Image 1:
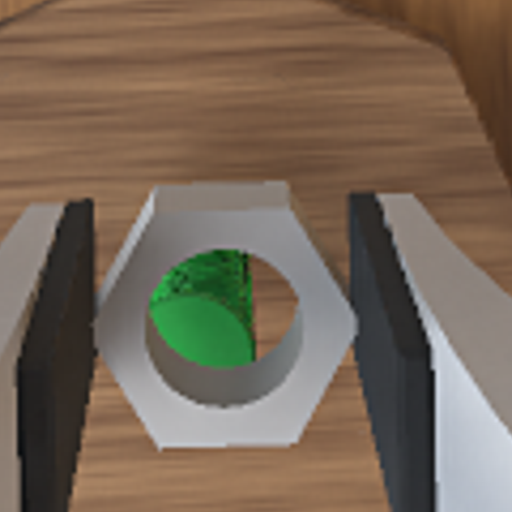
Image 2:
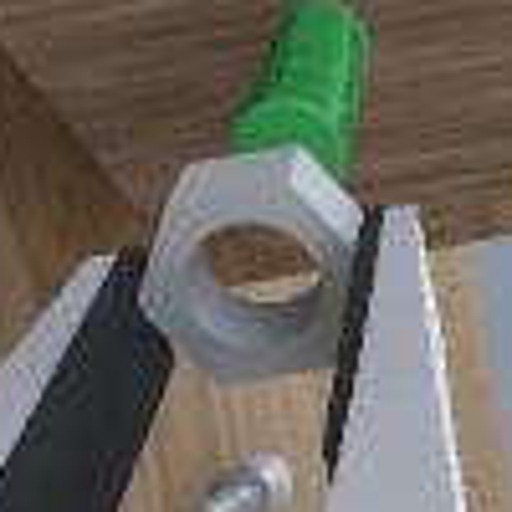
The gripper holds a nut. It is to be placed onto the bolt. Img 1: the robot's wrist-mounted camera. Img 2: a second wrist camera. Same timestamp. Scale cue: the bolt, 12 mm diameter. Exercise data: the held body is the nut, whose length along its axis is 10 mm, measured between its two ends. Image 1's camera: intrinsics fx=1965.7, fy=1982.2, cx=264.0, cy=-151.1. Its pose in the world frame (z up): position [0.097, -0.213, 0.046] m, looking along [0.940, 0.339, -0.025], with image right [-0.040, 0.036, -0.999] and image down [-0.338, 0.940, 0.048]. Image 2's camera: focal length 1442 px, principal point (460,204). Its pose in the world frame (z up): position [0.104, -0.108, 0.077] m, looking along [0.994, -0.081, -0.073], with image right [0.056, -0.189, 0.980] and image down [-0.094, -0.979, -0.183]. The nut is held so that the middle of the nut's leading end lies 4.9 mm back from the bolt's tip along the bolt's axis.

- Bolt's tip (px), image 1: (190,357)
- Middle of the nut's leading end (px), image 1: (223,293)
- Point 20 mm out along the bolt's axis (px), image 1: (187,437)
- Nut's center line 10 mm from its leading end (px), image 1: (224,328)
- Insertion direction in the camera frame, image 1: [-0.03, -0.05, 1.00]
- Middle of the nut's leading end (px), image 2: (266,243)
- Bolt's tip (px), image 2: (286,155)
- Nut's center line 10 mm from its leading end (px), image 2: (252,285)
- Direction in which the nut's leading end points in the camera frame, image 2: [0.00, -0.37, 0.93]
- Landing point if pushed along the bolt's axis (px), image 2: (272,224)
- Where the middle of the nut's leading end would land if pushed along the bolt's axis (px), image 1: (223,277)

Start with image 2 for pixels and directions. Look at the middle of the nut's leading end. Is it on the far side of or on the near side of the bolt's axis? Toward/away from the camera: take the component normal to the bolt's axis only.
Far side

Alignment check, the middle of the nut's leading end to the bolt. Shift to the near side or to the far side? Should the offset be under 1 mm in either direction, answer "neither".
Near side

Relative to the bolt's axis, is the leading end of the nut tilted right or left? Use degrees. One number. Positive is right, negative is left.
0

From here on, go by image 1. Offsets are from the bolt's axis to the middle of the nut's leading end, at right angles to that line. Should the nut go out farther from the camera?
Yes
